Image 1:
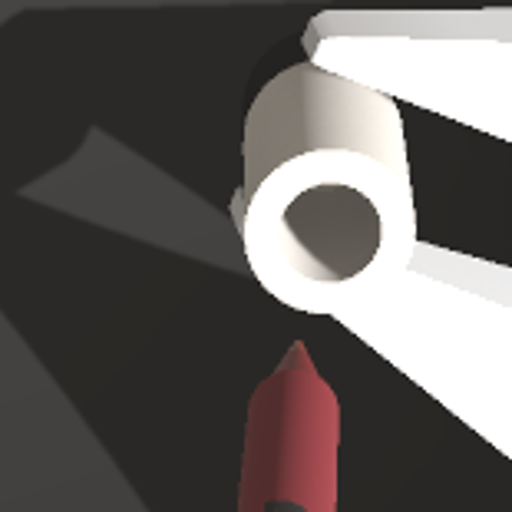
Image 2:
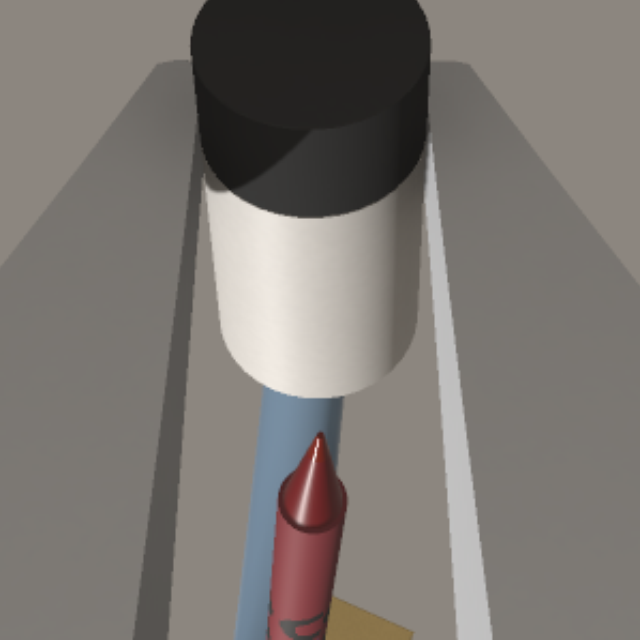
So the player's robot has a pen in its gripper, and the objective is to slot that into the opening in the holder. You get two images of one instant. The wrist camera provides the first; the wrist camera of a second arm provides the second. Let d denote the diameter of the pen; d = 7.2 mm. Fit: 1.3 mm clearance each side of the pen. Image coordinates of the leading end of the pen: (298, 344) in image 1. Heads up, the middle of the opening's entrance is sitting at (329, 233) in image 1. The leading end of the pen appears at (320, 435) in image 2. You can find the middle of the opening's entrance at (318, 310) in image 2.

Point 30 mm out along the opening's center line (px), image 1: (341, 382)
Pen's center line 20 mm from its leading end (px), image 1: (291, 437)
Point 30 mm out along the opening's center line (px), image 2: (323, 491)
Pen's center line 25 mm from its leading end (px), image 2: (308, 537)
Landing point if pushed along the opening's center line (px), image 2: (315, 269)
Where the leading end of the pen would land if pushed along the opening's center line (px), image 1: (291, 215)
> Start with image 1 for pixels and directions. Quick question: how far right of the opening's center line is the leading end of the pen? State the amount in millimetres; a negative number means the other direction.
-3.4
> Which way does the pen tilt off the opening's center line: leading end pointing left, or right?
Right
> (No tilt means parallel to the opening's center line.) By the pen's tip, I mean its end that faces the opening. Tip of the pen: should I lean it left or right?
Left.
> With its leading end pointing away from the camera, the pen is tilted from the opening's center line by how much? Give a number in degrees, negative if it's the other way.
5.7
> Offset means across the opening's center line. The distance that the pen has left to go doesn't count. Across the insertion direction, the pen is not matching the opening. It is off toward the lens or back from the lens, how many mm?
Toward the lens, 2.1 mm.
